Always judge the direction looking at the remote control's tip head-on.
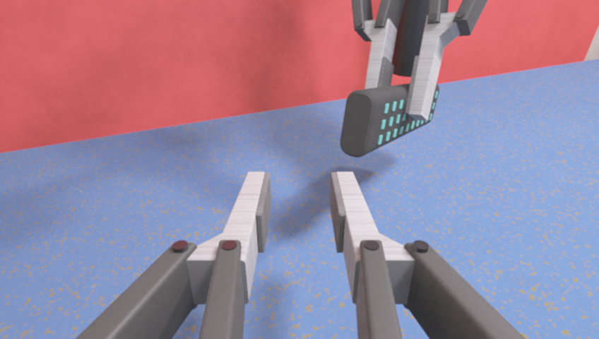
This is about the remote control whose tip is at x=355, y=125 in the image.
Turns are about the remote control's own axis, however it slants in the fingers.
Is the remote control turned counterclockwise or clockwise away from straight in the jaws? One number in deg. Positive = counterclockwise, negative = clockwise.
-8
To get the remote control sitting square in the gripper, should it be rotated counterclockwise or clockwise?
Counterclockwise
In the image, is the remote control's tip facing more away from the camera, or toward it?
Toward
